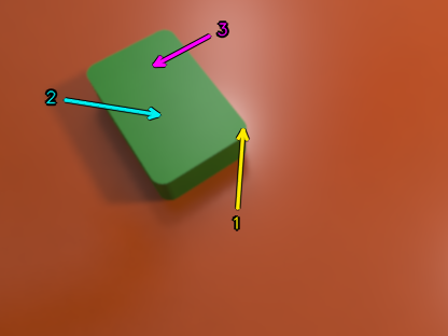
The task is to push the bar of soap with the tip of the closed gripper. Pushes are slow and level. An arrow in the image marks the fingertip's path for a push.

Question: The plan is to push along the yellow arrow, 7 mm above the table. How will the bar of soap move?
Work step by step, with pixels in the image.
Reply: The push goes from [237, 208] to [243, 130].
In the image, it goes mostly up.
The center of mass is at [167, 111]. Projected to the push's height, it's at [168, 115].
The push's line passes right of the center of mass.
Pushing up, right of the center of mass, turns it counterclockwise.
Answer: It slides, and turns counterclockwise by about 25° (seen from above).
